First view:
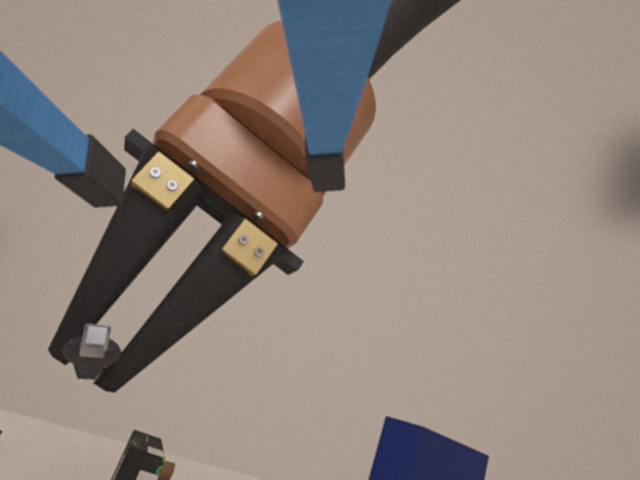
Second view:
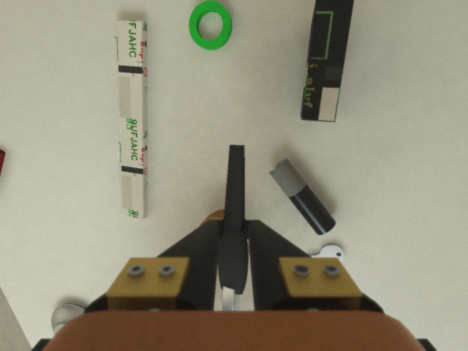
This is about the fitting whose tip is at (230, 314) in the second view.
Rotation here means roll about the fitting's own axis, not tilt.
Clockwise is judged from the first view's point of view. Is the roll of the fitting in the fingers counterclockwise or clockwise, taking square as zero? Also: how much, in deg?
28.4° counterclockwise
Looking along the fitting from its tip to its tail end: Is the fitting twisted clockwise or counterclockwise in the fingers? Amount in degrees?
28.4° counterclockwise
